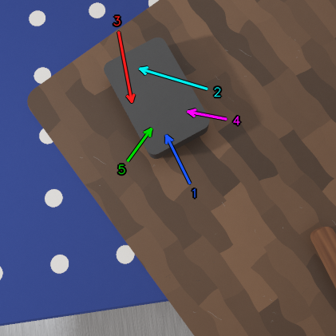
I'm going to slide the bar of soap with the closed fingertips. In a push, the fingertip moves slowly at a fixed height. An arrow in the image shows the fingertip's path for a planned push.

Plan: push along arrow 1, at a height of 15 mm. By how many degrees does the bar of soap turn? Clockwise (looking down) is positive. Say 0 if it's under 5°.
0
